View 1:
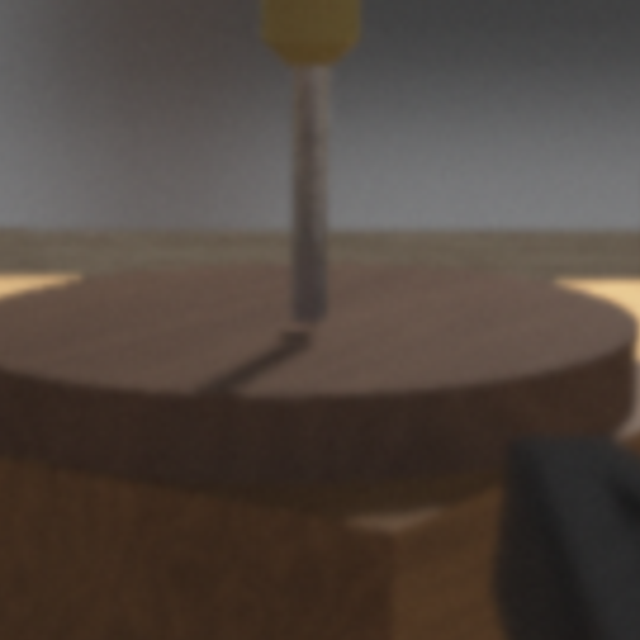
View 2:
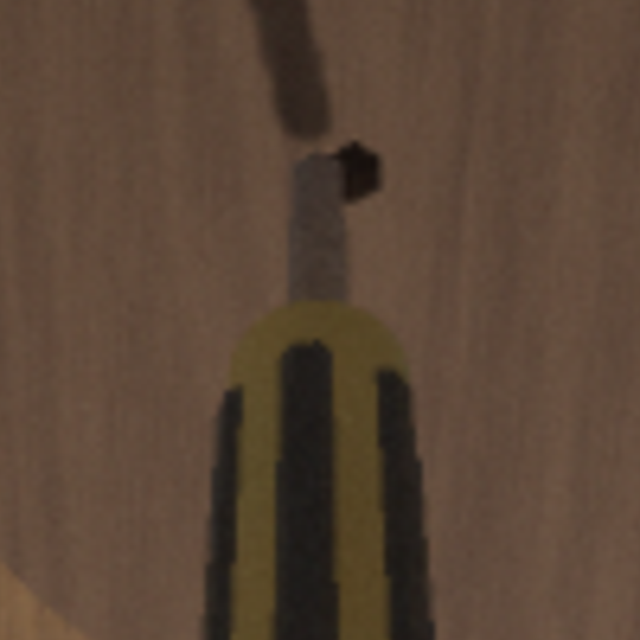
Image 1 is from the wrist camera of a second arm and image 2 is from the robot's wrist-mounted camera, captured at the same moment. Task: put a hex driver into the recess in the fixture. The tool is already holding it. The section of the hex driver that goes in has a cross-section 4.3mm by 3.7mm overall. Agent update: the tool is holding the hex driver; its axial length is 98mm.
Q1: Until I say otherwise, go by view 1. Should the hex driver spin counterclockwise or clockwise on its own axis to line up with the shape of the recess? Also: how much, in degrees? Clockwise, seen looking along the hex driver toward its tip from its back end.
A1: Hard to tell from this view: probably between 8° clockwise and 19° counterclockwise. A closer look or another angle would help.

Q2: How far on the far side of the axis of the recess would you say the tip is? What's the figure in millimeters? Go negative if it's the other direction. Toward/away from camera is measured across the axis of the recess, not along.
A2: -1.9

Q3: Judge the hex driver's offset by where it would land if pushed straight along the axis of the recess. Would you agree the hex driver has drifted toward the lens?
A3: Yes

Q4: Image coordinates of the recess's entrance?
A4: (293, 335)

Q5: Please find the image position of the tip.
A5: (309, 321)

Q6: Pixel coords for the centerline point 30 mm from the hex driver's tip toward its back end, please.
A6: (310, 73)

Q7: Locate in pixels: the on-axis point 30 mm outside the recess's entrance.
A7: (292, 90)

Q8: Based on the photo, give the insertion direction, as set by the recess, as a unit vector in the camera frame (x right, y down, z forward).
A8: [0.03, 0.96, 0.27]

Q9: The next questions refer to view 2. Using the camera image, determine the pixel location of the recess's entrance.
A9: (353, 172)

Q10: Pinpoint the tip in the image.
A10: (317, 176)

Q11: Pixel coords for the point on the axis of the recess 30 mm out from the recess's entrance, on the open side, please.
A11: (360, 345)

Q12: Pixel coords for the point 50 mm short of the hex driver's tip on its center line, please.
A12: (319, 509)

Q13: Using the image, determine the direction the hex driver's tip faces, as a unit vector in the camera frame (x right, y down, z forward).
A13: [-0.01, -0.58, 0.81]

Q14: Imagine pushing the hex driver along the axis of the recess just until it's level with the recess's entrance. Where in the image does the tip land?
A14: (317, 165)

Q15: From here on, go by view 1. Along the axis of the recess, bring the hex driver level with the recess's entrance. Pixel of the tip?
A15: (309, 338)
